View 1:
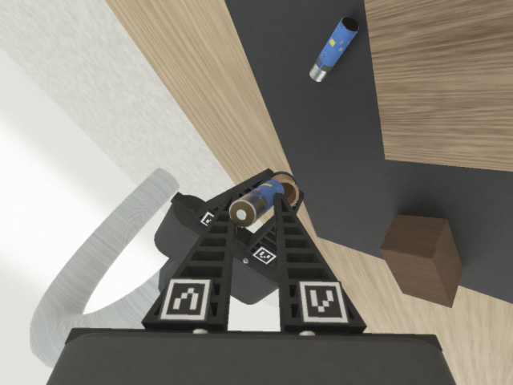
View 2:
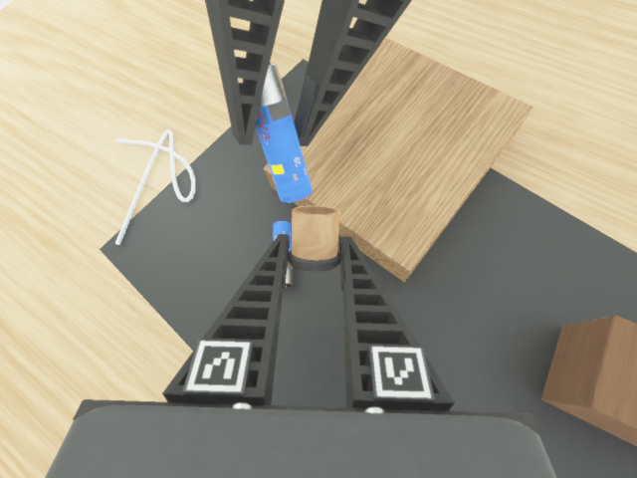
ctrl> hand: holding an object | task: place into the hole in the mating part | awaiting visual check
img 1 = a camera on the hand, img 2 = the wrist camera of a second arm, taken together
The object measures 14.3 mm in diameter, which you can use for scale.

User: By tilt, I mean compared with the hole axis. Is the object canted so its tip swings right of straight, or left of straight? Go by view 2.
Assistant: Right
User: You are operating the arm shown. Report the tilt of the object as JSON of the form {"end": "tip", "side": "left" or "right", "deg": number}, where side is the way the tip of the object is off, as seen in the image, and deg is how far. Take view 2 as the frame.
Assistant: {"end": "tip", "side": "right", "deg": 17}
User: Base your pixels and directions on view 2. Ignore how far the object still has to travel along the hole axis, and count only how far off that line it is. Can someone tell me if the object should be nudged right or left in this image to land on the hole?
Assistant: It should be nudged right.
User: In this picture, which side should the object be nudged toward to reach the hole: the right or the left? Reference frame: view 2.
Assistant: It should be nudged toward the right.
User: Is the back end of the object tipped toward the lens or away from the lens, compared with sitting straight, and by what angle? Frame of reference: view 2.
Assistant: Toward the lens, 12°
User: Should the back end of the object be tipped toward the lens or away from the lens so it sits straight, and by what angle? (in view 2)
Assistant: Away from the lens, 12°
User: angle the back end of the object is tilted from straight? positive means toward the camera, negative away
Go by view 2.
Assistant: +12°
